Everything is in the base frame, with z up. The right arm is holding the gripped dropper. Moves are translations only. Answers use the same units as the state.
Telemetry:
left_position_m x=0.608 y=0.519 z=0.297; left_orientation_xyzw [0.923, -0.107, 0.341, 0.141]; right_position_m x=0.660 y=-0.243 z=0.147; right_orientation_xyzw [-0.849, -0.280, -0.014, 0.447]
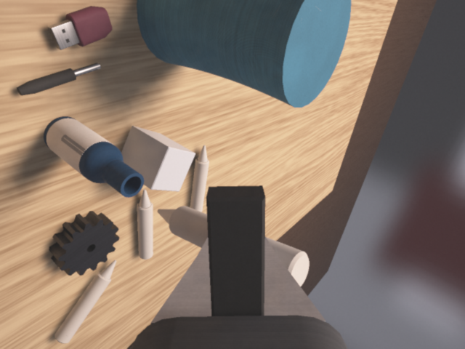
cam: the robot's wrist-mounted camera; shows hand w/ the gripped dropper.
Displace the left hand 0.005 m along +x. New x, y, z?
x=0.613 y=0.519 z=0.297
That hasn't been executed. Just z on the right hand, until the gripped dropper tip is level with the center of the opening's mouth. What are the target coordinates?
x=0.660 y=-0.243 z=0.122
